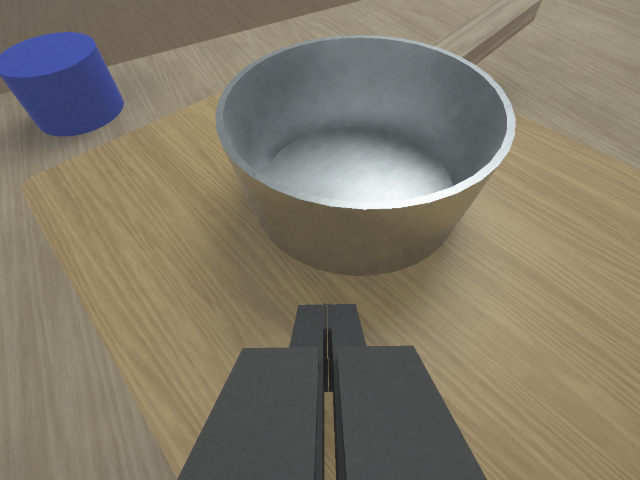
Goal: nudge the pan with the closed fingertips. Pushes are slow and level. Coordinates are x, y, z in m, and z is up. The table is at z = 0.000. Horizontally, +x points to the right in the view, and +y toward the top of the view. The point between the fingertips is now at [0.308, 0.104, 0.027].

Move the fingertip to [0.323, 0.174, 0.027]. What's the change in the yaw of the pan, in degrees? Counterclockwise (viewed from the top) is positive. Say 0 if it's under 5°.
0
